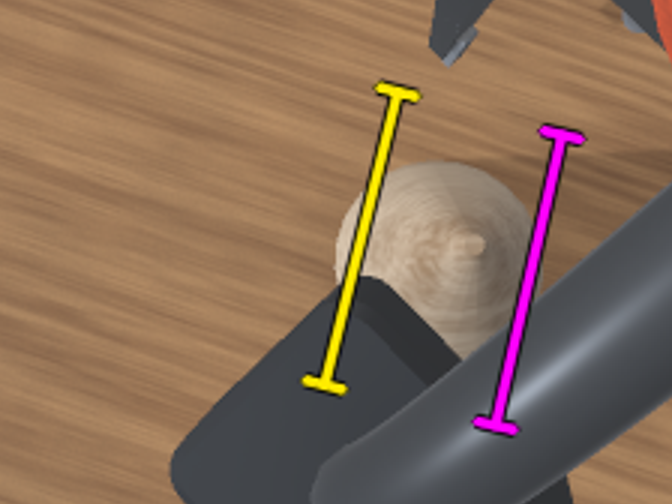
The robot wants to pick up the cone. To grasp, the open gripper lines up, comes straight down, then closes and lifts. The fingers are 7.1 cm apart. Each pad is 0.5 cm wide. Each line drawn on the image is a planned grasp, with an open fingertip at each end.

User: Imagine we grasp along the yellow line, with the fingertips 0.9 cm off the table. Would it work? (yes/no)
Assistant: no
